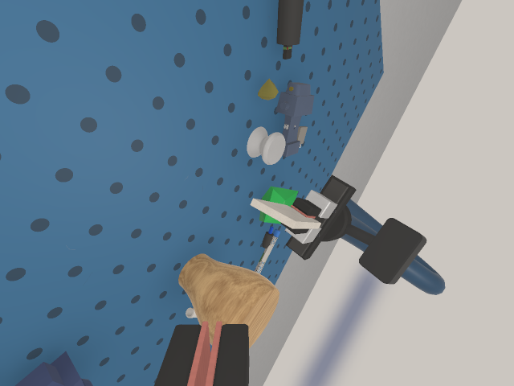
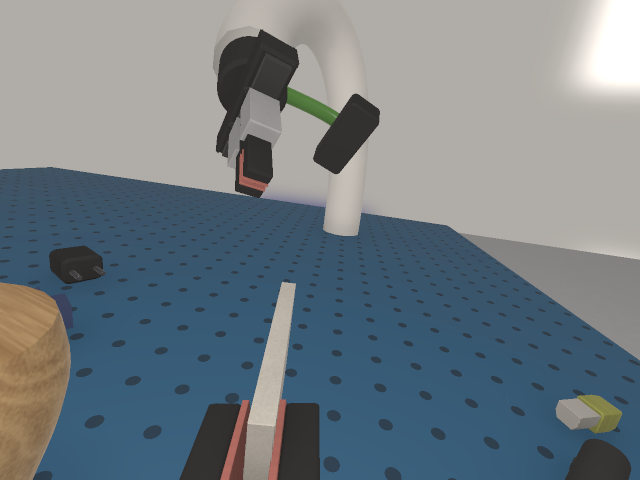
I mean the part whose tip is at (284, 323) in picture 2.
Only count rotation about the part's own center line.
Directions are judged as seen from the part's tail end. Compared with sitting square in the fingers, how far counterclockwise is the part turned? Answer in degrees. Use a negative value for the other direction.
-8
